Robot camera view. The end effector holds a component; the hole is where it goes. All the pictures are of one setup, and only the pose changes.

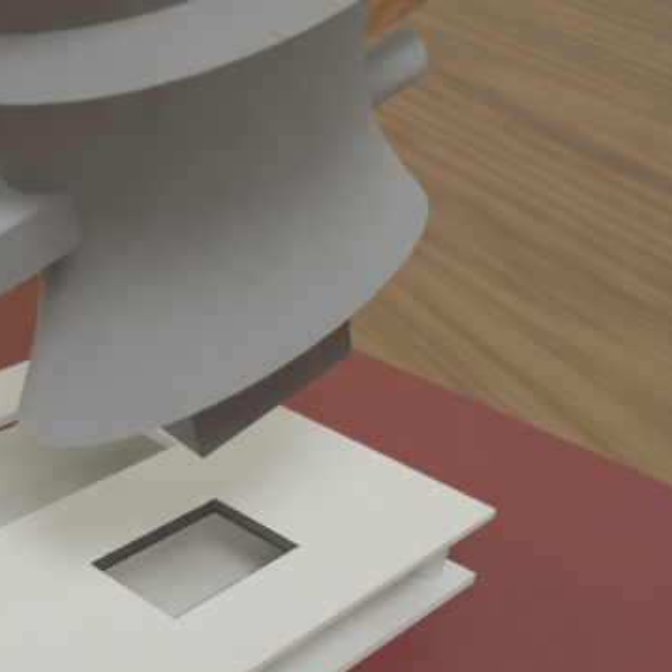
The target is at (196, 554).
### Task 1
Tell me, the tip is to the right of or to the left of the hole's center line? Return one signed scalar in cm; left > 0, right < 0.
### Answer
-0.27

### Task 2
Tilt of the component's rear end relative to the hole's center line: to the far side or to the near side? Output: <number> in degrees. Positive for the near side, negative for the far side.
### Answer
14.6

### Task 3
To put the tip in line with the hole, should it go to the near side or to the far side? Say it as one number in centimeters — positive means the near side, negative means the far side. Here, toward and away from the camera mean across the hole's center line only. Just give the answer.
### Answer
-0.26

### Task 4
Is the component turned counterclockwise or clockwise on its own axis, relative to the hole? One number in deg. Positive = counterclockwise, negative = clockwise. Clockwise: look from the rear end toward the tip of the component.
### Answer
-8.3

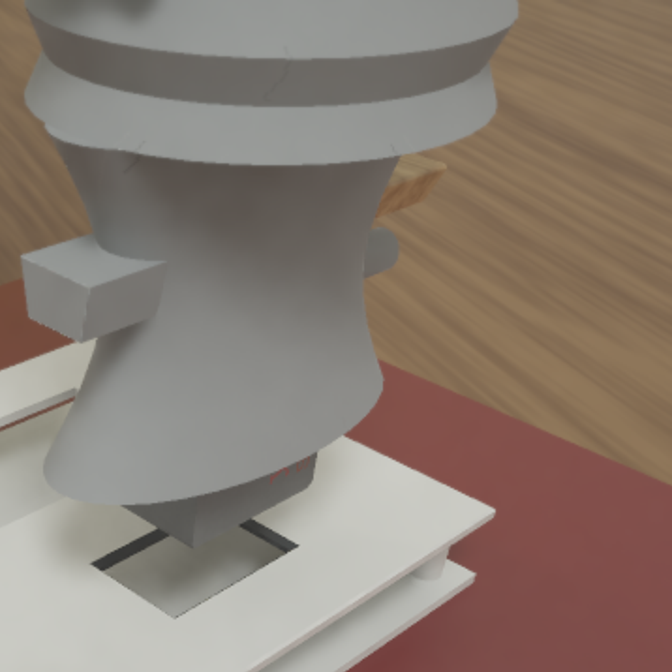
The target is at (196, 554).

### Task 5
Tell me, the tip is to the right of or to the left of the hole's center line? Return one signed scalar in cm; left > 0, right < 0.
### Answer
-0.15

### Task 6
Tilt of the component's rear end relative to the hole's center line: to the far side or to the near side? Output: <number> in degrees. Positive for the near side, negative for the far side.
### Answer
-0.3

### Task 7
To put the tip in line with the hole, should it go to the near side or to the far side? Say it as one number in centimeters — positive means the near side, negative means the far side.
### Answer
0.13

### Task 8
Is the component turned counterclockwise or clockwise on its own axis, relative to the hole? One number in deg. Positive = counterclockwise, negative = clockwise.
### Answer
-0.8

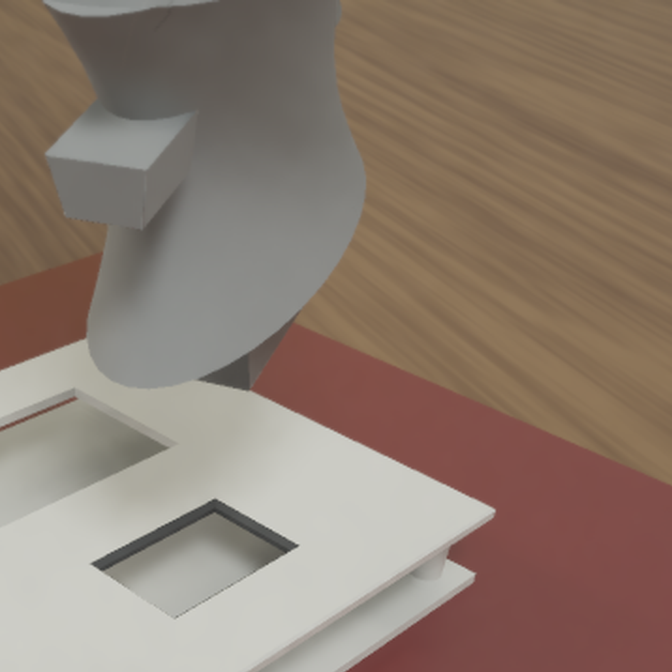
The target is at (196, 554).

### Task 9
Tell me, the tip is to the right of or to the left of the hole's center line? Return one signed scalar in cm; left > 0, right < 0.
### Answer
-0.14

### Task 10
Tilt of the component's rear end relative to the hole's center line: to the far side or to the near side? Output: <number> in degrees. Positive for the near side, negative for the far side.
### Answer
11.9

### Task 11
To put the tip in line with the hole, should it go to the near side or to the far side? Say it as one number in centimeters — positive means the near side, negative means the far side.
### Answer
0.97

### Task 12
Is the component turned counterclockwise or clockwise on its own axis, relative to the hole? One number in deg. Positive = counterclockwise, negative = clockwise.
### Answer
18.7

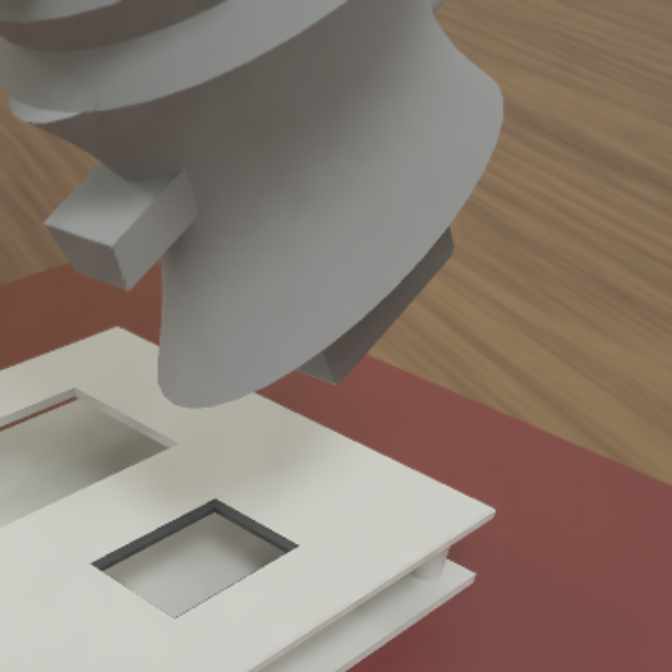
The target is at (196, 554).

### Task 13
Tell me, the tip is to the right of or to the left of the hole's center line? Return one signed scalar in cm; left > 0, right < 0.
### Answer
-1.51

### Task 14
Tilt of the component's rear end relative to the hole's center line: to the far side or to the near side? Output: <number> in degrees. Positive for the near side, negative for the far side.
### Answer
21.6

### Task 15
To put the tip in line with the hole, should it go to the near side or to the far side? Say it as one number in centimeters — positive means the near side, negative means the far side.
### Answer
1.18

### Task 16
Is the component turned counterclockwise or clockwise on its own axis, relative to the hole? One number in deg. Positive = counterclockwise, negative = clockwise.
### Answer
-2.0

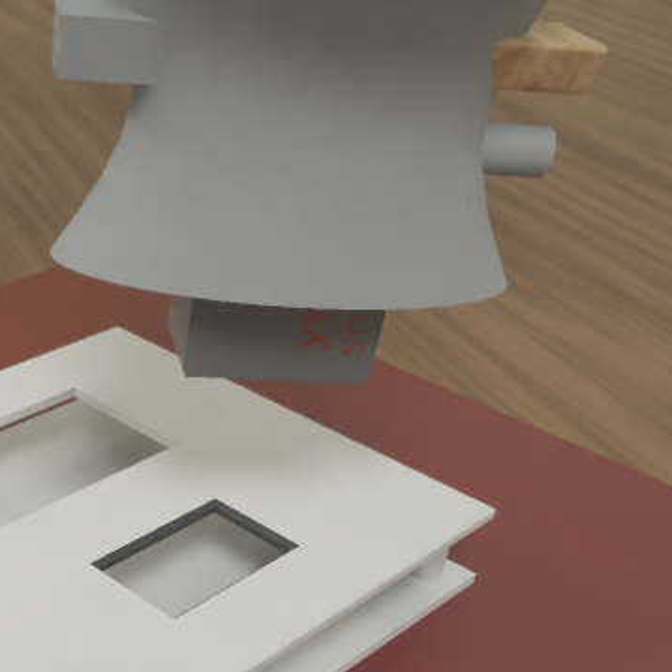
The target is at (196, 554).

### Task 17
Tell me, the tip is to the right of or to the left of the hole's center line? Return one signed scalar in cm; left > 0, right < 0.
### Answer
-0.54

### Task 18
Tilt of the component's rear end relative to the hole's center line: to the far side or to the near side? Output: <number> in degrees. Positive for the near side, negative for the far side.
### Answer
-2.7

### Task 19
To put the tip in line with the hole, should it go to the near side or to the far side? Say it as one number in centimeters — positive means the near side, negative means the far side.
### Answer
0.75

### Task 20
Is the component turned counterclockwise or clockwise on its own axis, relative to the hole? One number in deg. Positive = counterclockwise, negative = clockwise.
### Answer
-39.0

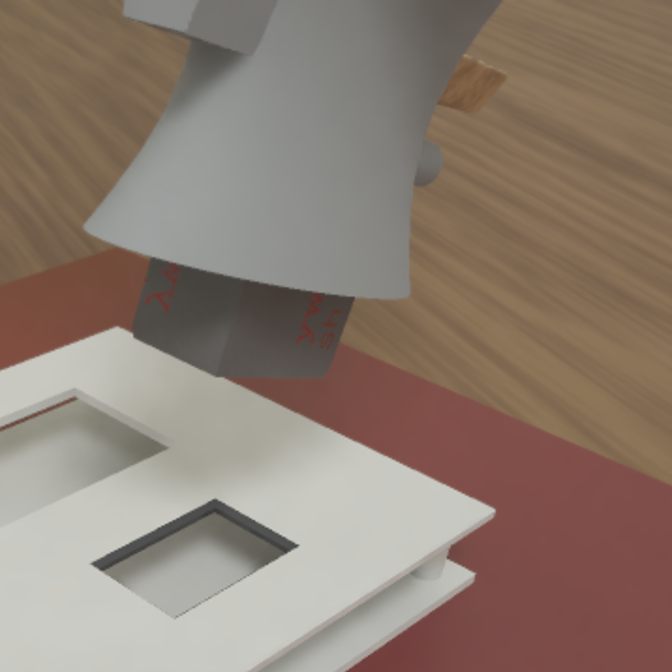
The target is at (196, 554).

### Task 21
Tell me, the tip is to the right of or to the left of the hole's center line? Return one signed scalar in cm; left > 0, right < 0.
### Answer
-0.12

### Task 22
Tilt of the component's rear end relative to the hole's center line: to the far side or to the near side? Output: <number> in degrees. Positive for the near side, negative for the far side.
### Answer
-14.8

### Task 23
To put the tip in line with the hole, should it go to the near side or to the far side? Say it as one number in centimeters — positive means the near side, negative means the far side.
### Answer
0.25

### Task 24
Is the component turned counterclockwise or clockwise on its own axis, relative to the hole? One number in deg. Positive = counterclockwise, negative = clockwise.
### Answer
0.0
